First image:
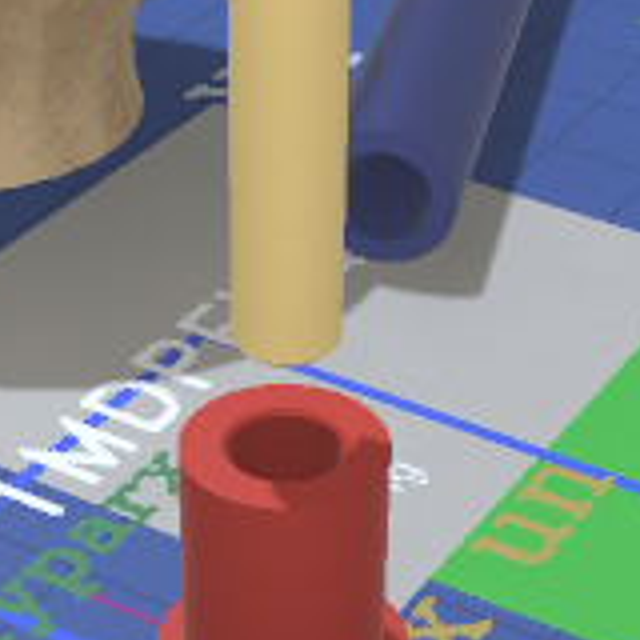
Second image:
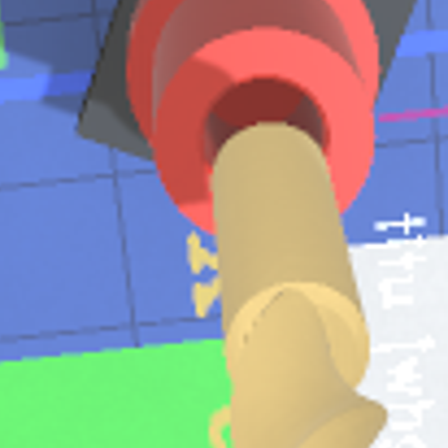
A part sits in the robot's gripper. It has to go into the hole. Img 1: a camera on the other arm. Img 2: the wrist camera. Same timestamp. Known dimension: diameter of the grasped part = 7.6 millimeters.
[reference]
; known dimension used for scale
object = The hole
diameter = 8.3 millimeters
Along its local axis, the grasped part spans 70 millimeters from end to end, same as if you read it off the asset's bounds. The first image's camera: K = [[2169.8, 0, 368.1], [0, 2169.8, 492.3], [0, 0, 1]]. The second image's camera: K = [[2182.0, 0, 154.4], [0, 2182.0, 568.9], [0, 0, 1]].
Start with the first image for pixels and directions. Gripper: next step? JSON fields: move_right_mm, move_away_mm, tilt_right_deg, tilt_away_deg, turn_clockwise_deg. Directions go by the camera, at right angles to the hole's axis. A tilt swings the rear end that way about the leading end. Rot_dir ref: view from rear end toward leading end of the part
{"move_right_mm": -0.1, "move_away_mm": -0.1, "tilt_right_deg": 0, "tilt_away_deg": 0, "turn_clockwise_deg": 0}
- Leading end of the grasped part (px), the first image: (286,342)
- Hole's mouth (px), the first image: (284,444)
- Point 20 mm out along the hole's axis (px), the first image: (286,195)
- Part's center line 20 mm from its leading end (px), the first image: (288,75)
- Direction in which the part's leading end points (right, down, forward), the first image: [-0.03, 0.80, 0.60]
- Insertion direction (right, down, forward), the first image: [-0.03, 0.80, 0.60]
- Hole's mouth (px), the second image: (263,139)
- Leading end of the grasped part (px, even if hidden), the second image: (269,177)
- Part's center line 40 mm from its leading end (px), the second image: (308,418)
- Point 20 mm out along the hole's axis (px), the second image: (278,231)
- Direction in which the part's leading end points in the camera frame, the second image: [0.00, -0.45, 0.89]
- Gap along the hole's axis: 8.5 mm
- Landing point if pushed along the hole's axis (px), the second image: (263,141)
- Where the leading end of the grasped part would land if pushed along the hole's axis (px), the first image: (285,443)
